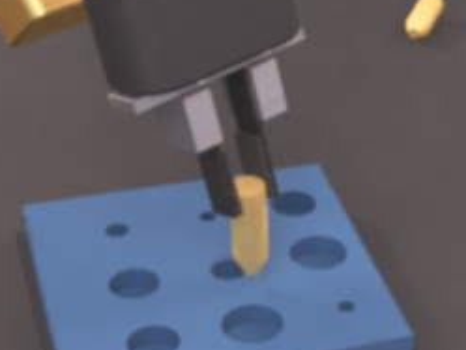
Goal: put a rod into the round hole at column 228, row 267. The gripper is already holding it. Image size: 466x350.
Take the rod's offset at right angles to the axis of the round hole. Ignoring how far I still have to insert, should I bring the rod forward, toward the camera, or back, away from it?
I should bring it back.

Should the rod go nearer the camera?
No

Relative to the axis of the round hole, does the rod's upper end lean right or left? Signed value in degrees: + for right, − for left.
-2

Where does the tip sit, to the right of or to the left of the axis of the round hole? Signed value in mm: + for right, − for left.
10.3

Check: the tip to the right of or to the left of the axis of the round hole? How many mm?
Right, 10.3 mm
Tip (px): (252, 270)
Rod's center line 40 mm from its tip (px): (247, 198)
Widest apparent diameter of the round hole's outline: 35 px
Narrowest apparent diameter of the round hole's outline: 21 px
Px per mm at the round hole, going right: 2.2
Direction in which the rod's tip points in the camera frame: [-0.07, 0.79, 0.61]
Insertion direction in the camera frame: [-0.10, 0.81, 0.58]
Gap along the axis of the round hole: 6.2 mm
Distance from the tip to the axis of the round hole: 15.1 mm
